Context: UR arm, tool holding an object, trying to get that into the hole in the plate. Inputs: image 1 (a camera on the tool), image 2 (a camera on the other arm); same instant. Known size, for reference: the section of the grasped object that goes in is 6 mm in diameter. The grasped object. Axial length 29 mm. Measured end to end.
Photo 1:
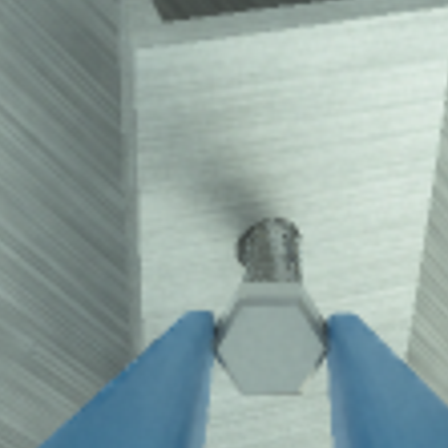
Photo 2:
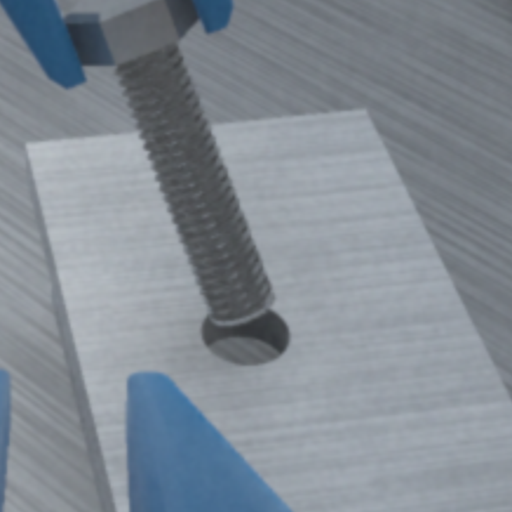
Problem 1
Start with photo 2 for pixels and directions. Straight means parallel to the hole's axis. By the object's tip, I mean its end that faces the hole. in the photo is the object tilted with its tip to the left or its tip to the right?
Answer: right

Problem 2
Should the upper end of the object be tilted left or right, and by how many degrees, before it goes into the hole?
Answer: Right, 24 degrees

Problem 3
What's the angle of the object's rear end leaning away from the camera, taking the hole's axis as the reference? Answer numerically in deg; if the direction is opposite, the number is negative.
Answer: 18

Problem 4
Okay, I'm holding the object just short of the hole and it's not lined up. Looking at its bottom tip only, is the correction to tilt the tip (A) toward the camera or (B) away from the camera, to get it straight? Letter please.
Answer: B

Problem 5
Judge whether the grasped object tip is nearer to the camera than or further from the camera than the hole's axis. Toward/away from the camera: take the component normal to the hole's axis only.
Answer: further

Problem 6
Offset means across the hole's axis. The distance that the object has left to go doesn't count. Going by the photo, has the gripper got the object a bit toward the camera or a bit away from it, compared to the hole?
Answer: A bit away from the camera, 1 mm.
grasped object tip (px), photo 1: (273, 245)
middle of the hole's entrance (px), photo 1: (267, 245)
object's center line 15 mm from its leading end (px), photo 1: (272, 293)
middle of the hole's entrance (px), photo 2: (245, 333)
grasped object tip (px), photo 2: (243, 309)
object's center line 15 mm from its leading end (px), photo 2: (182, 149)
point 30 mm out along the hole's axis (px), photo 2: (271, 40)
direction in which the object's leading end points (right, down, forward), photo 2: [0.36, 0.91, 0.21]
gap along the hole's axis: 2 mm
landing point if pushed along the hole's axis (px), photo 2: (242, 323)
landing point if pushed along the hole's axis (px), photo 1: (268, 236)

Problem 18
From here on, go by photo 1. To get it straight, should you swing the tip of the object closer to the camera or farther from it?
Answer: closer

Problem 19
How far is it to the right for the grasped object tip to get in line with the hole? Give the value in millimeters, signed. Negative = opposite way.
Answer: 0

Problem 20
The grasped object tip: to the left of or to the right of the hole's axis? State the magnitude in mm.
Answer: 0 mm

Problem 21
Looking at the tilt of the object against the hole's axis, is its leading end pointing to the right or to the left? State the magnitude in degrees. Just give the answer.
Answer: 8 degrees right

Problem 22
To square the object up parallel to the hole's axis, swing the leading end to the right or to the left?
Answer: left
